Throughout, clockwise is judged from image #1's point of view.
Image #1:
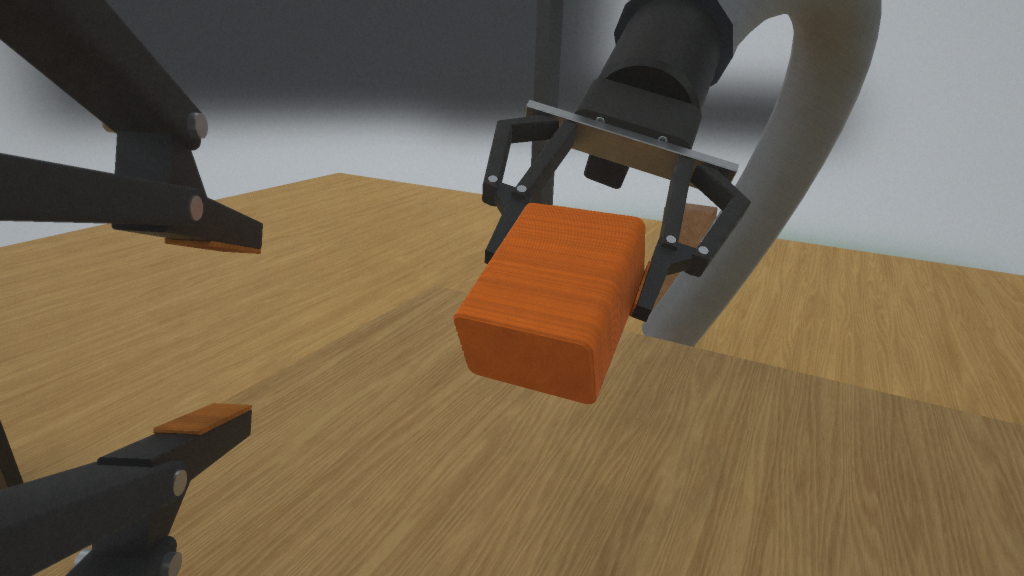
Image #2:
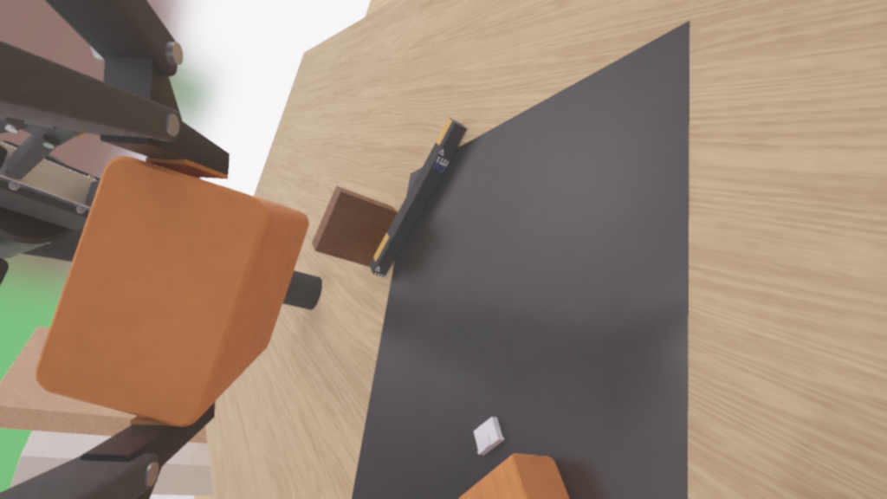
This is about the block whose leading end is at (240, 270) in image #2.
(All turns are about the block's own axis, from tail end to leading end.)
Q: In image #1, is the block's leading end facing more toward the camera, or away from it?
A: Toward
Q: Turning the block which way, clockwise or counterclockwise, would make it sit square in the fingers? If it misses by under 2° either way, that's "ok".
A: Clockwise
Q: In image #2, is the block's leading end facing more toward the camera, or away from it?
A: Away
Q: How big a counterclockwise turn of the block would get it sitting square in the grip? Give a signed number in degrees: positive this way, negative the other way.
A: -15
